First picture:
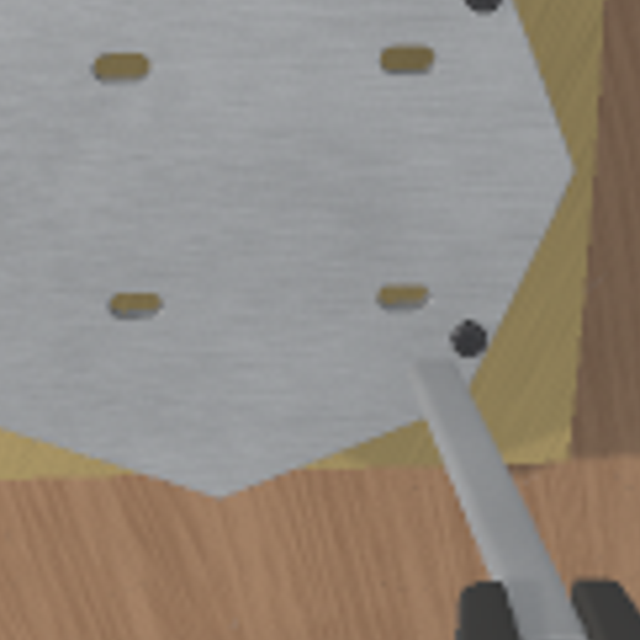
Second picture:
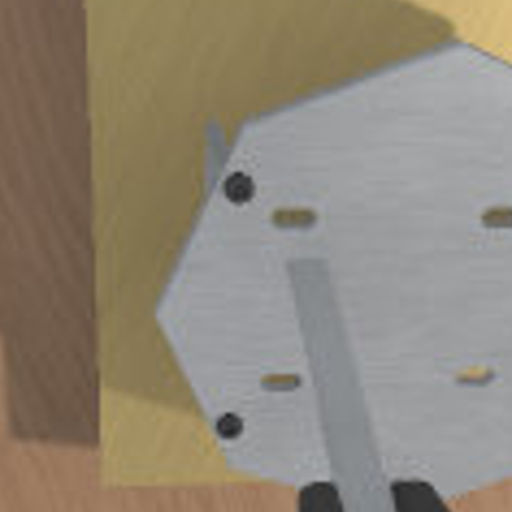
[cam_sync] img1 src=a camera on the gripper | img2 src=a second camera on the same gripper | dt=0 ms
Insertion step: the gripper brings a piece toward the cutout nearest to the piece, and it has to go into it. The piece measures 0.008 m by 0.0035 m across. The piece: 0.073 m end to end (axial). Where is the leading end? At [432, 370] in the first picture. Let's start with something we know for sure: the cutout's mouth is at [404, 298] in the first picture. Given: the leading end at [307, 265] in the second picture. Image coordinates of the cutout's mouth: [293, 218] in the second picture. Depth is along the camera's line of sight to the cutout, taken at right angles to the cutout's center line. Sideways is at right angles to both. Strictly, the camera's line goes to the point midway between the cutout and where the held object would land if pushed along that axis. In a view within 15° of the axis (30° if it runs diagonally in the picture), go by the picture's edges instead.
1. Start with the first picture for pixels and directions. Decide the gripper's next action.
Tilt the piece's tail end 3° to the left, pivoting on its leading end. Move the piece 0.05 cm to the left and 0.23 cm toward the viewer. Then slide it straight in.
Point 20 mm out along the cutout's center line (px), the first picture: [421, 350]
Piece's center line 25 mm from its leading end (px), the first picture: [466, 445]
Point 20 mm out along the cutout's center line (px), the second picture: [310, 266]
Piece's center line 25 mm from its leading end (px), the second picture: [327, 340]
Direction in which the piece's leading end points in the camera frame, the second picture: [0.05, -0.62, 0.78]
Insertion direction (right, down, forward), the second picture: [0.01, -0.59, 0.81]
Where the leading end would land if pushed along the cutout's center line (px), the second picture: [287, 210]
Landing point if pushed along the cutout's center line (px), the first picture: [411, 309]
